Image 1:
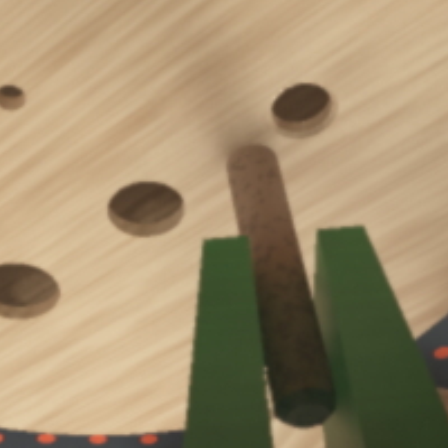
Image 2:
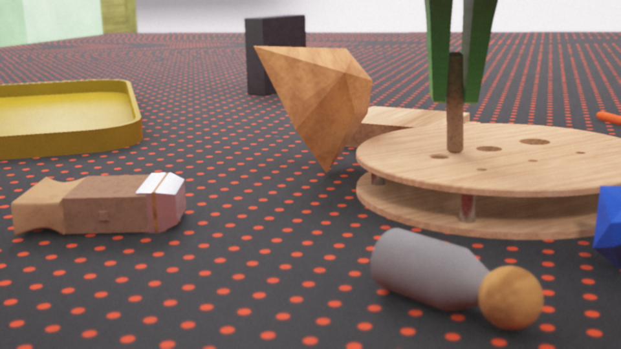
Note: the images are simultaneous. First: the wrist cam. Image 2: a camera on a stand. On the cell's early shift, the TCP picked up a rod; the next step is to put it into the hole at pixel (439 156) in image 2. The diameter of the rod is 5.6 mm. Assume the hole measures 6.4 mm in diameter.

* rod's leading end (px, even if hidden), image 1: (250, 159)
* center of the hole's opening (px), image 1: (302, 111)
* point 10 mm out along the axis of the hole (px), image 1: (316, 177)
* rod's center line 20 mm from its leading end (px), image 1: (281, 295)
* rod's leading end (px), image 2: (455, 152)
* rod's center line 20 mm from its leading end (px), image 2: (454, 94)
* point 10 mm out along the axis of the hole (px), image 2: (440, 127)
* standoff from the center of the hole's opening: 0 mm
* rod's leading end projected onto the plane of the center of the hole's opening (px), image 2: (455, 152)
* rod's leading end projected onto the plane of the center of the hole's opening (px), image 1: (250, 157)

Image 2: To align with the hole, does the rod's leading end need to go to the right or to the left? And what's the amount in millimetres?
5 mm left

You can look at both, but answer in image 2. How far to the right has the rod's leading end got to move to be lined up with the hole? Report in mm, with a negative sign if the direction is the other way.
-5

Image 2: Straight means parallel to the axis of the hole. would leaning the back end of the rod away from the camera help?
yes

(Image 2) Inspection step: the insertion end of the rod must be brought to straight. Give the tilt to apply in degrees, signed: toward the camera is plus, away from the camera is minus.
2°

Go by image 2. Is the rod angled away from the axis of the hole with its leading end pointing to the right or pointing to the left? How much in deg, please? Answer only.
2 degrees right

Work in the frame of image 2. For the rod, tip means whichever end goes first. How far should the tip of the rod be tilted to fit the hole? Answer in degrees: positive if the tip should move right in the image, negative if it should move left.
-2°

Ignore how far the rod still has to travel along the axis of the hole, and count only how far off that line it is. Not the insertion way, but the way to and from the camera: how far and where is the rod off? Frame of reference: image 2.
6 mm too far from the camera

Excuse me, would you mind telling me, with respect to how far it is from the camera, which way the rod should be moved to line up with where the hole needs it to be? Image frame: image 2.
Nearer the camera
